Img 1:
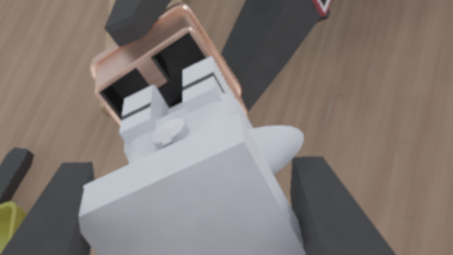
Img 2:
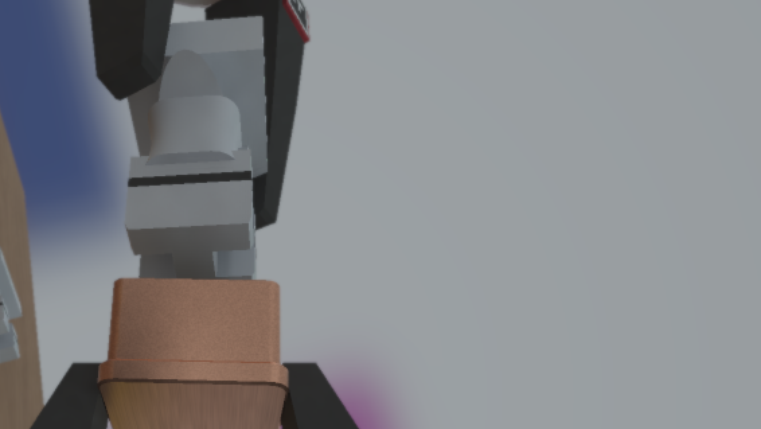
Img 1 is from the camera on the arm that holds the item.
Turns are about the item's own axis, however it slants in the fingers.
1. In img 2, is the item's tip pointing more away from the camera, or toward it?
Toward
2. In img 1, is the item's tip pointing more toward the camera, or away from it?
Away
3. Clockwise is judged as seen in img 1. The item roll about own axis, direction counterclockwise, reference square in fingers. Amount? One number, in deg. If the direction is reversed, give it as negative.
26
